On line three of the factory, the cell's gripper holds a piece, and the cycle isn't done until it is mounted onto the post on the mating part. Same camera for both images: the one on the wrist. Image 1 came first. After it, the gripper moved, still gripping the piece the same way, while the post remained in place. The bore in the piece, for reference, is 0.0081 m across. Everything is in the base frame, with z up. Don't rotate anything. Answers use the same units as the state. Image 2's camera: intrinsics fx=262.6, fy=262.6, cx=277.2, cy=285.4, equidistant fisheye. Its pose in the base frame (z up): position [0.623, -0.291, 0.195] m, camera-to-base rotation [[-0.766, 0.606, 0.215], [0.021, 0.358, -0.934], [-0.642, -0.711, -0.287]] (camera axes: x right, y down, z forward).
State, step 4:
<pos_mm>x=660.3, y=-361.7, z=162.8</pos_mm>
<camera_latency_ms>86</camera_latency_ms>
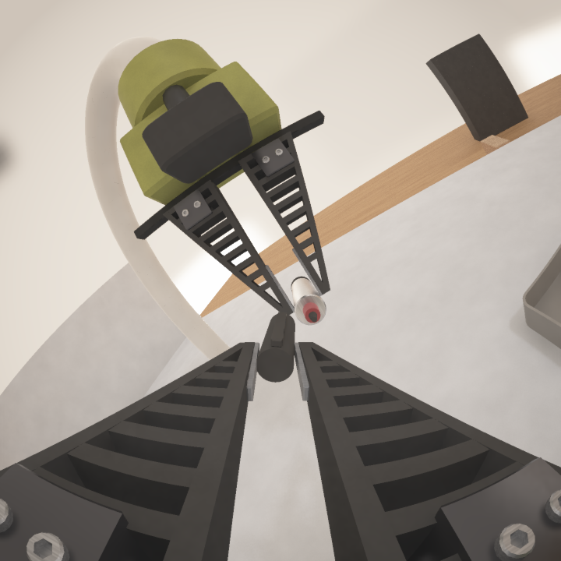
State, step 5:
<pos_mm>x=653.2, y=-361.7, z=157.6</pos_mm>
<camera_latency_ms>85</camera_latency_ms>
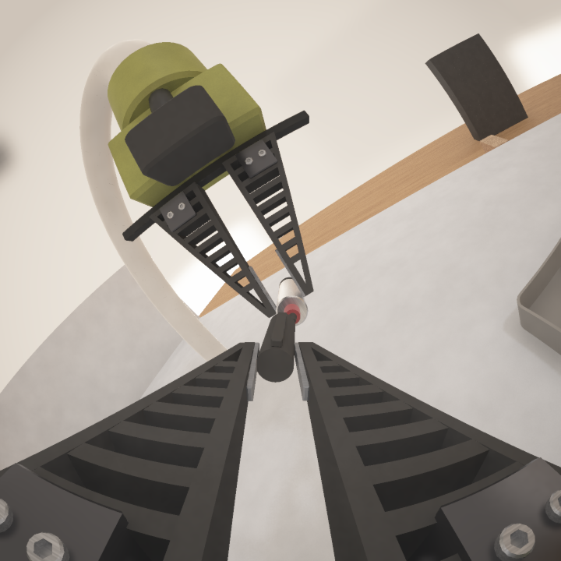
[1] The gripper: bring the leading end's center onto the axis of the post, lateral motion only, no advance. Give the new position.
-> x=649.0, y=-361.8, z=155.9
